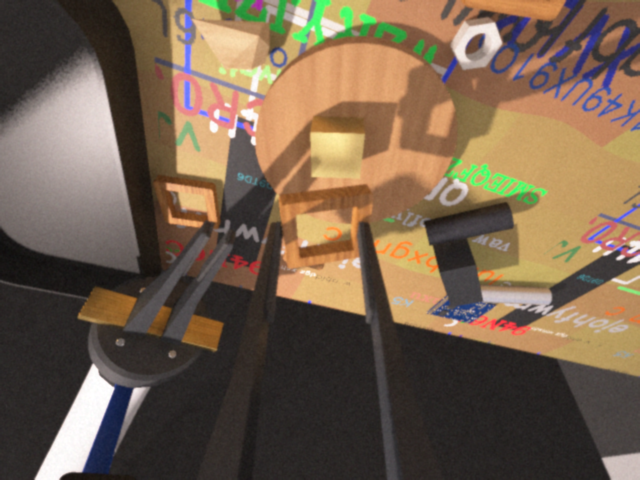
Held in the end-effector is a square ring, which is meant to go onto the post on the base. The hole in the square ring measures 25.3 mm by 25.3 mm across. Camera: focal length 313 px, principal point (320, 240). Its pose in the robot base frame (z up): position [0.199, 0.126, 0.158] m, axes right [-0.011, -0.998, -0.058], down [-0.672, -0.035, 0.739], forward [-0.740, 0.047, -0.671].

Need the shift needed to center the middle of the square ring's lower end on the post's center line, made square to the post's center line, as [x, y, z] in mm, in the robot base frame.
[11.3, -4.4, 0.0]

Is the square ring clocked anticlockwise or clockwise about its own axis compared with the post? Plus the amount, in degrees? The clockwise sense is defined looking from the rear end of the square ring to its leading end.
0.0°

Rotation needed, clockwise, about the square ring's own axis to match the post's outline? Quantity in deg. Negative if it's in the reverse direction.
0.0

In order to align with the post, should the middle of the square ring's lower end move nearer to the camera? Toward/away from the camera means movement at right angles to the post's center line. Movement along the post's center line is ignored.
yes

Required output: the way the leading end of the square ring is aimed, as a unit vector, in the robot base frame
[-0.05, 0.26, -0.96]

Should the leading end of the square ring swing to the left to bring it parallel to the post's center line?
no

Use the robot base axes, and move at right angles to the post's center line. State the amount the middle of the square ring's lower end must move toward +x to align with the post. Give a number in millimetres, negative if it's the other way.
11.3

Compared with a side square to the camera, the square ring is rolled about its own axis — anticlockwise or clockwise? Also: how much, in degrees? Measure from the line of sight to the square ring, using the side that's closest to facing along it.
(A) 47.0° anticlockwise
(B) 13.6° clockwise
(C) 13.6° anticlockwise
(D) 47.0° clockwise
B

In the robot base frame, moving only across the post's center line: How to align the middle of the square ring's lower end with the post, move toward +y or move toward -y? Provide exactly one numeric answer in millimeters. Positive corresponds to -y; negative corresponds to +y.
4.4

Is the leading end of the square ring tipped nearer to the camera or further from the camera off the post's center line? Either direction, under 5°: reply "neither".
neither

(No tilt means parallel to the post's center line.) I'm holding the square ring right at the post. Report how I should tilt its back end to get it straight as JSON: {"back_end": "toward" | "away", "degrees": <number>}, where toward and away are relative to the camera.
{"back_end": "away", "degrees": 3.5}

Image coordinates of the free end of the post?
(336, 156)

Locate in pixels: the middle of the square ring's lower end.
(324, 223)

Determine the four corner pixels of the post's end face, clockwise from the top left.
(310, 132), (364, 133), (359, 178), (311, 176)

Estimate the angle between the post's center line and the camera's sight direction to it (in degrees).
32.9°

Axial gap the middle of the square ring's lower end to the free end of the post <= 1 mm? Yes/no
no

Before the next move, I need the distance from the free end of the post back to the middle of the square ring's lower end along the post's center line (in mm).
34.5 mm

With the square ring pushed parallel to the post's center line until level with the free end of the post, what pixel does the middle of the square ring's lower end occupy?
(327, 175)

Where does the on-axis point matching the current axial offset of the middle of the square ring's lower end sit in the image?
(334, 204)
